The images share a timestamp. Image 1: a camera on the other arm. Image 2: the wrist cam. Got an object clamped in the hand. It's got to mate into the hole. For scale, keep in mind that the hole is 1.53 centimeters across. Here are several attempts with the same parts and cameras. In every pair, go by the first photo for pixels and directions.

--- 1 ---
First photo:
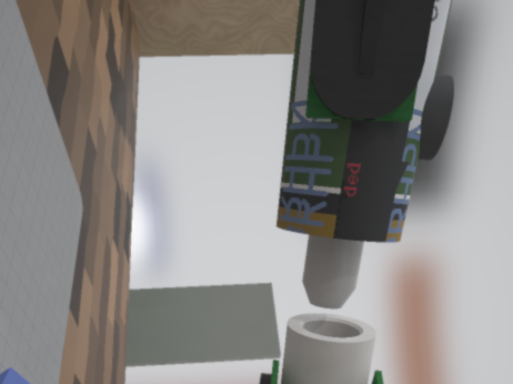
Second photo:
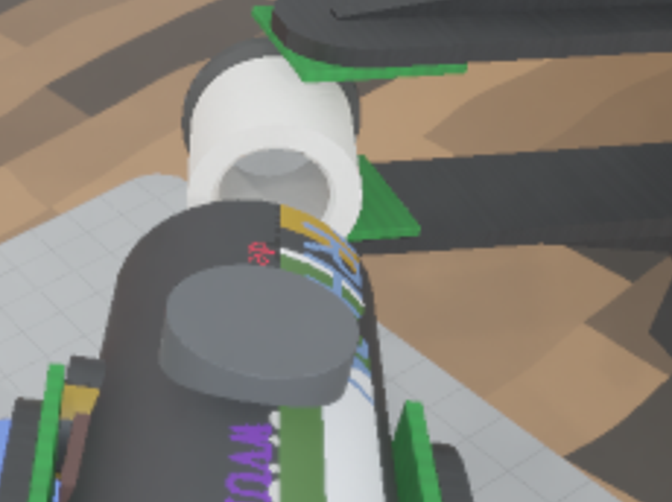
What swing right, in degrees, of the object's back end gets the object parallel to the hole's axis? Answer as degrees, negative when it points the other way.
-1

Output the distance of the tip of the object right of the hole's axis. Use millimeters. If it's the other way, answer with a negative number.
-2.3

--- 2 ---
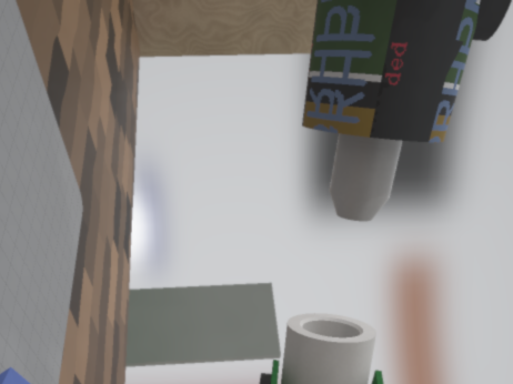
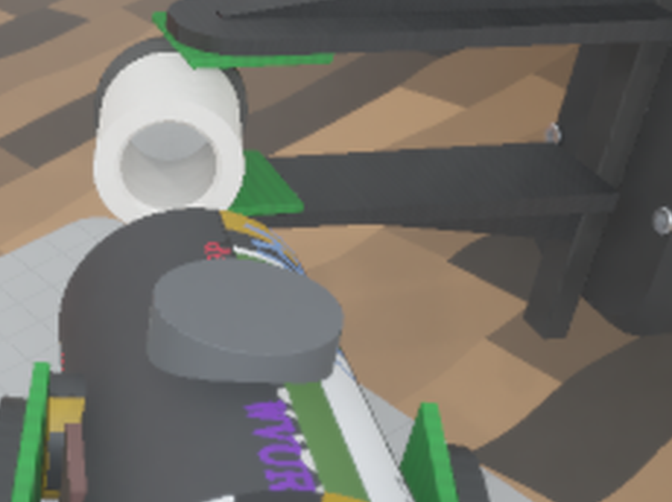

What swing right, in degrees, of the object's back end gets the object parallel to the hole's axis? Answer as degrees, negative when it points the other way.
-3

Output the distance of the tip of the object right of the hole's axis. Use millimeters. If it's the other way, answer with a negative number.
1.9
